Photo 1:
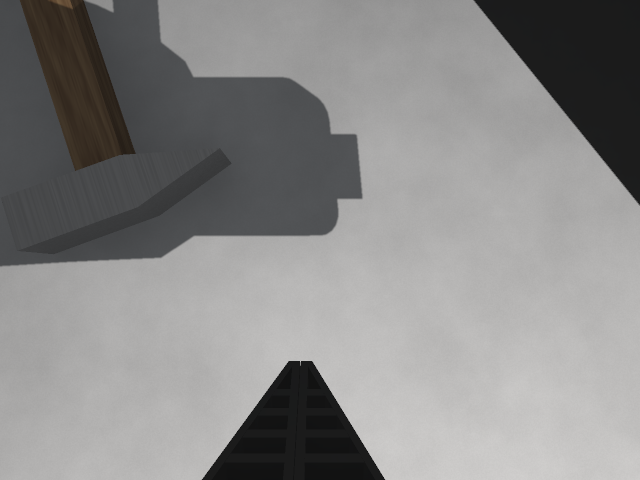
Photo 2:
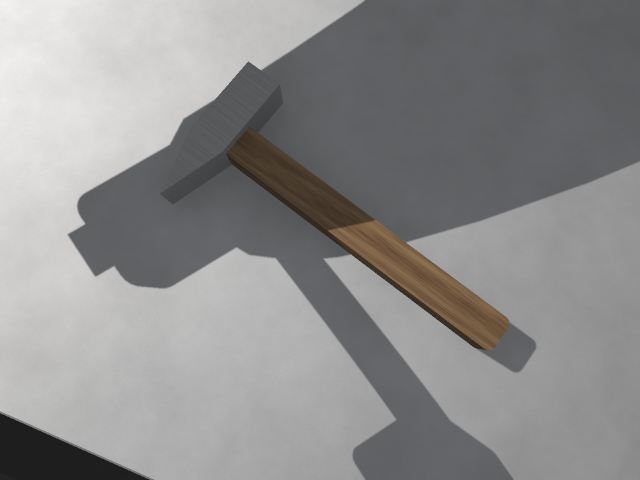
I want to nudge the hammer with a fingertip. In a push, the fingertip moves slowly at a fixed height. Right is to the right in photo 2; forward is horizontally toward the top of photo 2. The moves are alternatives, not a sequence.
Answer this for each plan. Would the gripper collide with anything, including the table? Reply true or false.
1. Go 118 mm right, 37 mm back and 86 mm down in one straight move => true
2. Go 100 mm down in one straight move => false
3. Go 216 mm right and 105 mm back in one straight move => false
